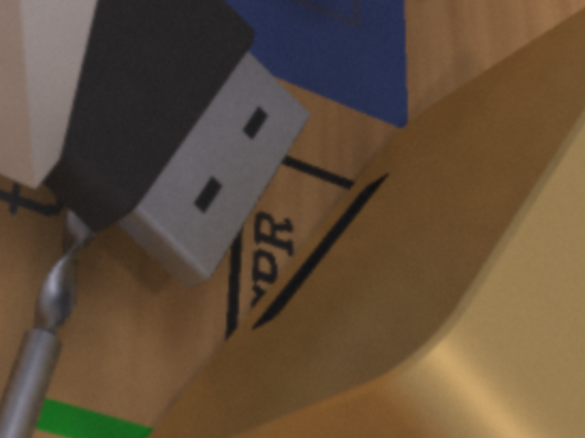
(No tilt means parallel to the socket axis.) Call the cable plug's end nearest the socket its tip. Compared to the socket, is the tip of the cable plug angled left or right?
Right.
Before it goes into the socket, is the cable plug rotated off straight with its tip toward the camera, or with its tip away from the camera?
It's rotated with its tip away from the camera.
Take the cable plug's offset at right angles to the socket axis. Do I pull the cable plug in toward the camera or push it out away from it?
Push it out away from the camera, 7.6 mm.
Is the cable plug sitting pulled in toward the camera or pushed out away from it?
Pulled in toward the camera, 7.6 mm.
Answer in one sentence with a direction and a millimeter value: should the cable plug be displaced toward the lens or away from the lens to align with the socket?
It should be displaced 7.6 mm away from the lens.
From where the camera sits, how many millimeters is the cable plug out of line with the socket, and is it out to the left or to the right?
2.1 mm, to the left
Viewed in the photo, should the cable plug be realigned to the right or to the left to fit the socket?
Right
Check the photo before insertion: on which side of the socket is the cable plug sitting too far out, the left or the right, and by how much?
The left, 2.1 mm
